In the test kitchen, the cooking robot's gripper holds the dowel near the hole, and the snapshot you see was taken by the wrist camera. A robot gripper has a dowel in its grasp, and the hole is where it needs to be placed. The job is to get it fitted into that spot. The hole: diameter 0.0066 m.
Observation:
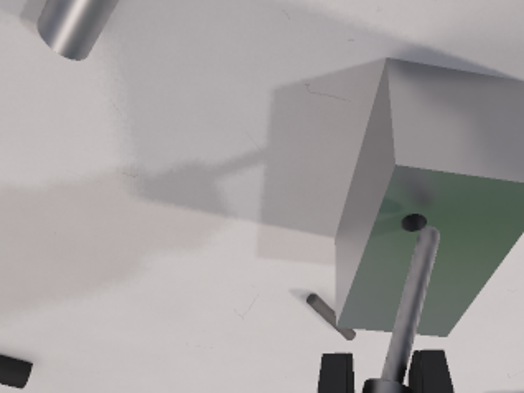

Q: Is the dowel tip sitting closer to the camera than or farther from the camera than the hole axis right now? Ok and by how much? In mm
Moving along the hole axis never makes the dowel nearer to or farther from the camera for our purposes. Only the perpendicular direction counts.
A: 2.1 mm closer
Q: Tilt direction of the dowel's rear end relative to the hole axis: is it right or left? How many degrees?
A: 18.4° left
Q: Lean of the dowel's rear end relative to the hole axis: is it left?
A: Yes
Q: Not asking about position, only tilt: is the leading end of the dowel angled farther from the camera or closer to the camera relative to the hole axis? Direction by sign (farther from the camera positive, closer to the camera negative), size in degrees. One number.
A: -8.8
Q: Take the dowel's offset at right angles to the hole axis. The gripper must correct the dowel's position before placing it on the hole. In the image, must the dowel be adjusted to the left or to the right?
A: To the left
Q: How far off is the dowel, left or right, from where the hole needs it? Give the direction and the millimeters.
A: 4.3 mm right
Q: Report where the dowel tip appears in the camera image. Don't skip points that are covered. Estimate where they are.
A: (431, 227)
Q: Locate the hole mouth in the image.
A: (413, 222)
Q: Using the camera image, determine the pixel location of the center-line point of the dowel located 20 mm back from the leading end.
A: (412, 300)
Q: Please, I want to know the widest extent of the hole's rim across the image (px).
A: 26
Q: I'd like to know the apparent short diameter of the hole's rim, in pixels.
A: 17
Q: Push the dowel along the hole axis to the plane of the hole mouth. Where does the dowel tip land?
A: (429, 214)
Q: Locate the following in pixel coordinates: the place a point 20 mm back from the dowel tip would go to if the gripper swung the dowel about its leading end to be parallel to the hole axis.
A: (439, 294)
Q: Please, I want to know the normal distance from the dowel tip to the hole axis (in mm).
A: 4.8
